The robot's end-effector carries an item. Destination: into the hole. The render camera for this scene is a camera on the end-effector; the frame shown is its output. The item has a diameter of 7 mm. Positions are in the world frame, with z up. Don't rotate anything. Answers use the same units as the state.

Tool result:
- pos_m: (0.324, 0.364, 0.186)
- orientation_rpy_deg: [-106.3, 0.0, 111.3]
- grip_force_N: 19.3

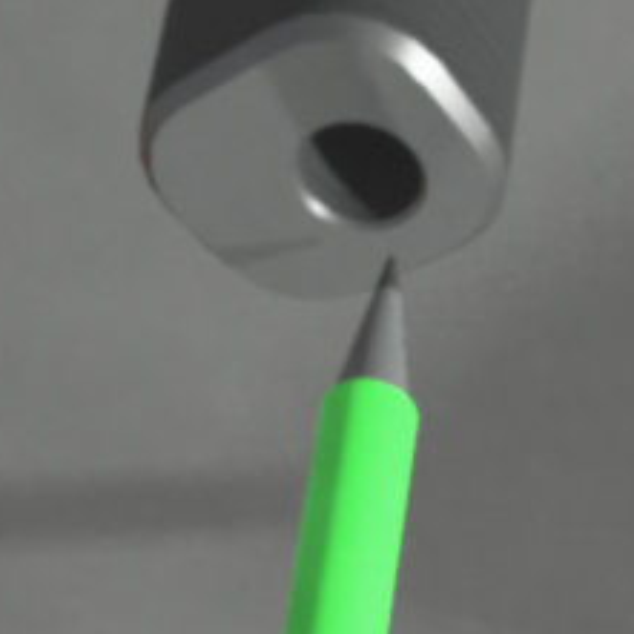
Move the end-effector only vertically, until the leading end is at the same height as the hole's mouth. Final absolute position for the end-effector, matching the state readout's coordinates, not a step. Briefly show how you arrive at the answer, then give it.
Now at (0.324, 0.364, 0.186)
Move by (0.000, 0.000, -0.003)
x: 0.324 + 0.000 = 0.324
y: 0.364 + 0.000 = 0.364
z: 0.186 - 0.003 = 0.183
So: (0.324, 0.364, 0.183)
